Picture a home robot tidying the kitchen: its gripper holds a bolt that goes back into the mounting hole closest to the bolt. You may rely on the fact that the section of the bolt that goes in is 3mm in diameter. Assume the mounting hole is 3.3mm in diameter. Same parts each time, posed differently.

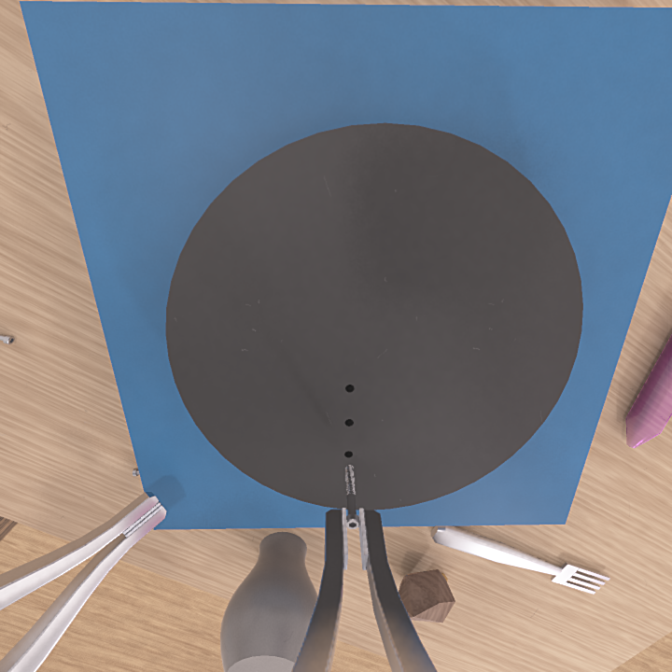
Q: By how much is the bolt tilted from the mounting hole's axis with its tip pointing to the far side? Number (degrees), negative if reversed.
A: -3
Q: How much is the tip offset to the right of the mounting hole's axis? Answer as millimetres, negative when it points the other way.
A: 0
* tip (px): (349, 467)
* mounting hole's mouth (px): (348, 454)
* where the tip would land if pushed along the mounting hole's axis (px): (348, 454)

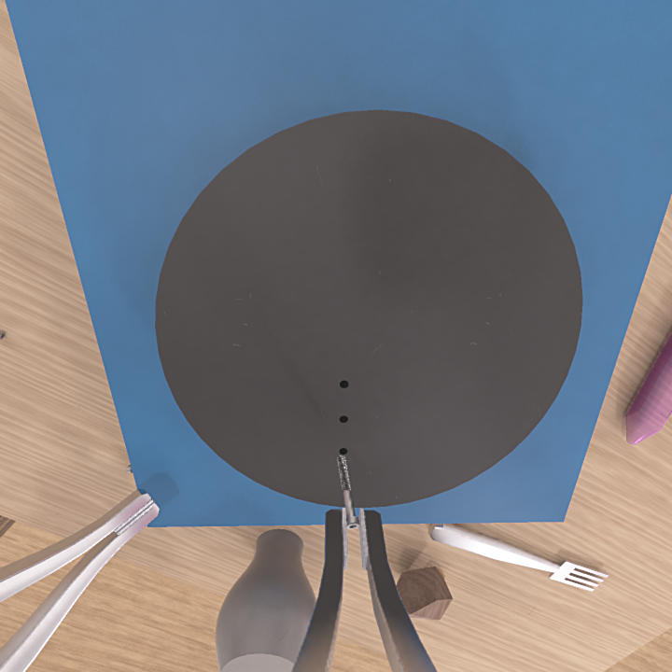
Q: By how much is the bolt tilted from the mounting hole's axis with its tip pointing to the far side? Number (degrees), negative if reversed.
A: -19
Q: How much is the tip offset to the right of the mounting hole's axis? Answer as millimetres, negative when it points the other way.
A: -1
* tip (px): (341, 457)
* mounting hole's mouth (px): (343, 451)
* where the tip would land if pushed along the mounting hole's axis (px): (340, 444)

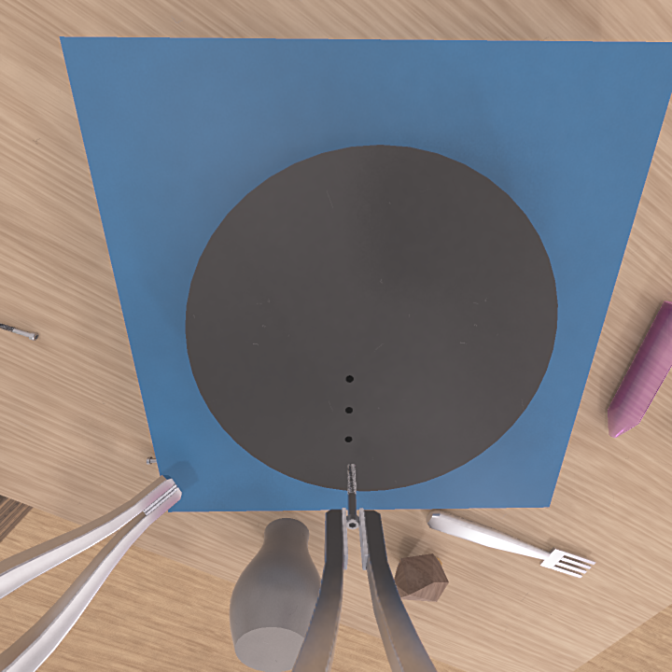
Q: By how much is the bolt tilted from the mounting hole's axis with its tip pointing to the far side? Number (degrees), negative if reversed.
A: -4
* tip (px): (351, 466)
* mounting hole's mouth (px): (348, 439)
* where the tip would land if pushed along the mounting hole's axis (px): (348, 430)

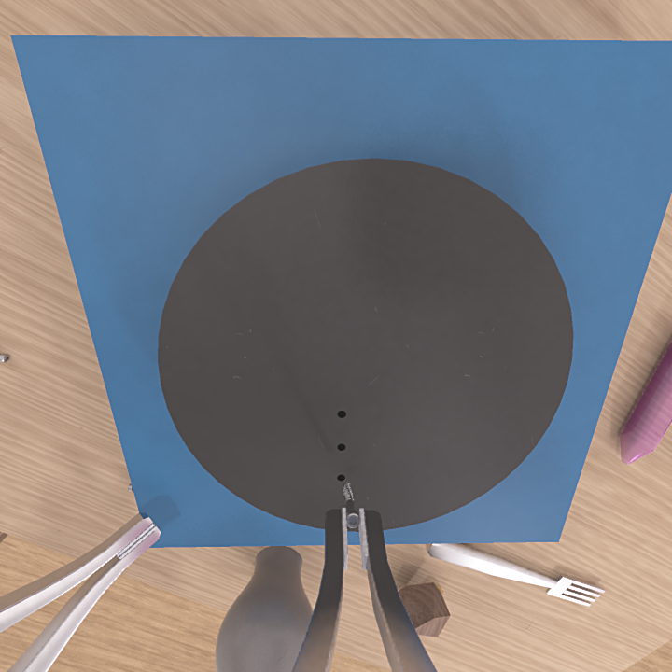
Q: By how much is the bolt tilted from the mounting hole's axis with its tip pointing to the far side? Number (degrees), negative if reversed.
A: 19
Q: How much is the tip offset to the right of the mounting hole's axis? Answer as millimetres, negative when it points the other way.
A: 2
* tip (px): (346, 486)
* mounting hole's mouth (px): (341, 477)
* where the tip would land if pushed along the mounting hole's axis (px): (346, 475)

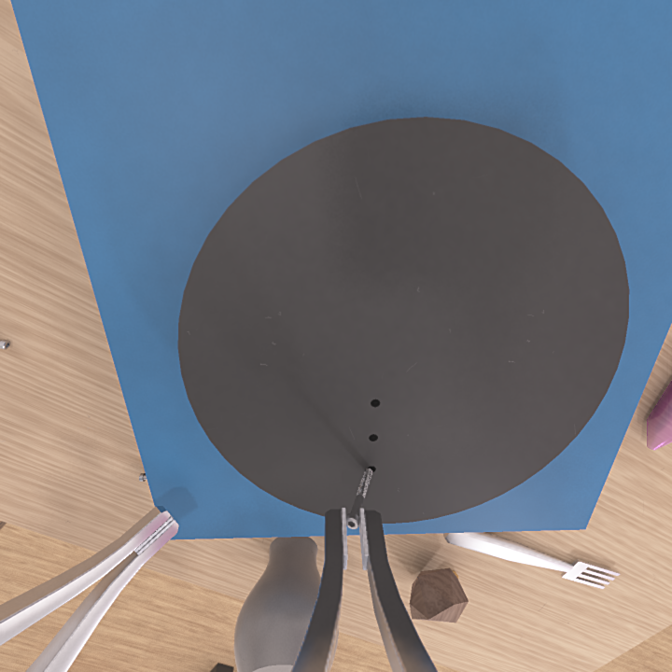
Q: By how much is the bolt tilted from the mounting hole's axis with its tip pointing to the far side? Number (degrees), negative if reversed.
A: 5
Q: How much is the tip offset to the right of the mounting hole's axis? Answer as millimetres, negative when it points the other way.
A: -1
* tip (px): (368, 471)
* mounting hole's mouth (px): (371, 469)
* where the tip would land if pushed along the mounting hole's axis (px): (368, 470)
